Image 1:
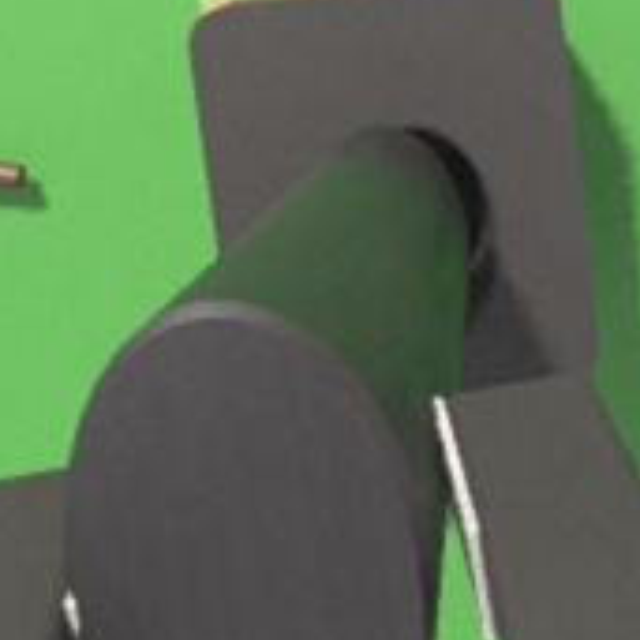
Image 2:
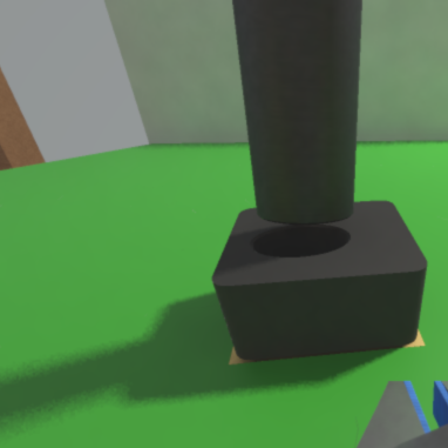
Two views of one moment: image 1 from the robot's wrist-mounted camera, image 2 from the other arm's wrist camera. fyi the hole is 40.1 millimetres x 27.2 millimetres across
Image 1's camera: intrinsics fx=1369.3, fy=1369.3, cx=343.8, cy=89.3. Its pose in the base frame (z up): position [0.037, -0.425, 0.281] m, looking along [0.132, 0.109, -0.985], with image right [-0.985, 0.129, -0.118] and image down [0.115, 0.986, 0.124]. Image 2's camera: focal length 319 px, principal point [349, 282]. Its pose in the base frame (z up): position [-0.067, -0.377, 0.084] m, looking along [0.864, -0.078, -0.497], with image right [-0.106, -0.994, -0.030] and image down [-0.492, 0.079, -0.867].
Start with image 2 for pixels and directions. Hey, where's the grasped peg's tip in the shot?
[306, 214]
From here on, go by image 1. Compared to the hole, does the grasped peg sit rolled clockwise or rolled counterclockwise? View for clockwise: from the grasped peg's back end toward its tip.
counterclockwise
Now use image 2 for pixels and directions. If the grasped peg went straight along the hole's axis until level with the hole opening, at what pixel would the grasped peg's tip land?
[308, 233]
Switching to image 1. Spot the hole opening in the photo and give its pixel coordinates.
[422, 238]
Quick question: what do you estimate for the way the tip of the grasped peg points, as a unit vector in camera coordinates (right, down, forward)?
[0.11, -0.06, 0.99]
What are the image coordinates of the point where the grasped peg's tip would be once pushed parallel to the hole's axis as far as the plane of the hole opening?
[391, 225]
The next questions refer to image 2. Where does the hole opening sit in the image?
[300, 239]
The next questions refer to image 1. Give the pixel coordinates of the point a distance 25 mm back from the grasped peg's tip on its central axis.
[380, 262]
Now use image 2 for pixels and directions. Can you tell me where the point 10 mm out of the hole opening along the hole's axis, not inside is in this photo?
[298, 216]
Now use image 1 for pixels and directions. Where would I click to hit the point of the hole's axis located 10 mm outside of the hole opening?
[424, 250]
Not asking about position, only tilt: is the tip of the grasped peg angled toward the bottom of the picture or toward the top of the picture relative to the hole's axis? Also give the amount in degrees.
3.0° down
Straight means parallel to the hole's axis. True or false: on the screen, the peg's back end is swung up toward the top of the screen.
True
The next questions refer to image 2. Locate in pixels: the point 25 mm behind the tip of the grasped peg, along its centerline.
[303, 149]
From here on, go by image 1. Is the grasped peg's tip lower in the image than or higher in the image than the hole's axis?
higher
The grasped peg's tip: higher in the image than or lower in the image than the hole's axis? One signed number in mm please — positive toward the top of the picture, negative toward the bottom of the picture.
2.3
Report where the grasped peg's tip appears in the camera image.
[392, 236]
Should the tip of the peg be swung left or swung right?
It should be swung left.
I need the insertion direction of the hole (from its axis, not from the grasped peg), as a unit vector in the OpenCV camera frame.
[0.02, -0.11, 0.99]
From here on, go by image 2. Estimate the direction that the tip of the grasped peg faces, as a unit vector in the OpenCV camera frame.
[-0.03, 0.86, 0.51]
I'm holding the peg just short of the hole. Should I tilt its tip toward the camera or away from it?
Away from the camera.
